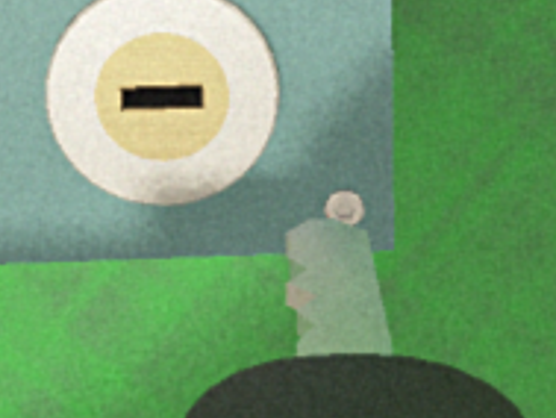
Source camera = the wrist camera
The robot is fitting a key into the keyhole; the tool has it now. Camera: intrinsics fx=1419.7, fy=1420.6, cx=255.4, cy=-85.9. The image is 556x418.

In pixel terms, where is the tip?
[322, 228]
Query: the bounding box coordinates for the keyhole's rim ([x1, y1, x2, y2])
[119, 83, 204, 111]
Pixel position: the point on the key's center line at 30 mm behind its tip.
[347, 397]
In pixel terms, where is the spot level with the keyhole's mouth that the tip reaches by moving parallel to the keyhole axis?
[316, 188]
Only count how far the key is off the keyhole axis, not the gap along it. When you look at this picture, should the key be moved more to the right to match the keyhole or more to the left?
left
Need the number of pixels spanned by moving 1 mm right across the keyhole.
9.4
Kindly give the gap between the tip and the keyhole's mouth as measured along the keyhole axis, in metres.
0.010 m
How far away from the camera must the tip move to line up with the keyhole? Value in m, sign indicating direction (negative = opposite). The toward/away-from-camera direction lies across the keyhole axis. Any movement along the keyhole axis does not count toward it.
-0.011
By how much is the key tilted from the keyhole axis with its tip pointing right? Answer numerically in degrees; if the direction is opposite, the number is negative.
0
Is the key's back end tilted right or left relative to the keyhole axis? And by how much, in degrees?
0°
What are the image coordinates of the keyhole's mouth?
[162, 97]
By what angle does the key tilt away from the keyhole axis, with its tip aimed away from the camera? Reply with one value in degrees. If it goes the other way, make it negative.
-2
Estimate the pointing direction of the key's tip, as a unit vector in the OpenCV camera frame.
[-0.02, -0.24, 0.97]
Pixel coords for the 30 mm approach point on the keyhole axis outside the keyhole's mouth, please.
[146, 212]
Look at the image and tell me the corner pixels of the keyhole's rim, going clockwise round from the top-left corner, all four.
[119, 86], [203, 83], [204, 108], [120, 111]
